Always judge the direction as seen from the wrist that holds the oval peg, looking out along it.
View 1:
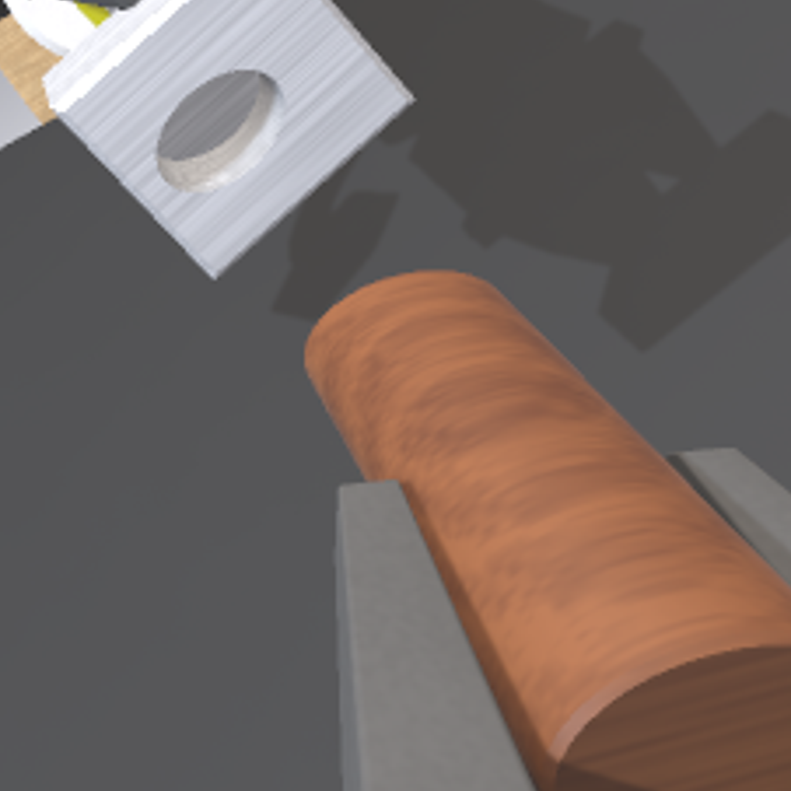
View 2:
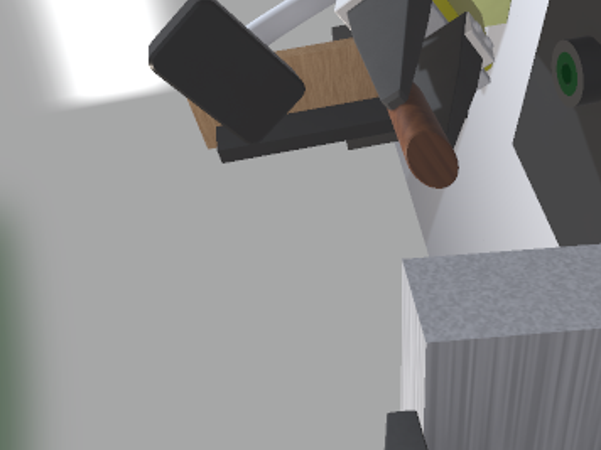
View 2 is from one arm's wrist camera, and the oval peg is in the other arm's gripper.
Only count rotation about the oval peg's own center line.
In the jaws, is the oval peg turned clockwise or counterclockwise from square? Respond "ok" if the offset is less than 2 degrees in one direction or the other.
Counterclockwise
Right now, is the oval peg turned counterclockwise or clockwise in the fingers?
Counterclockwise
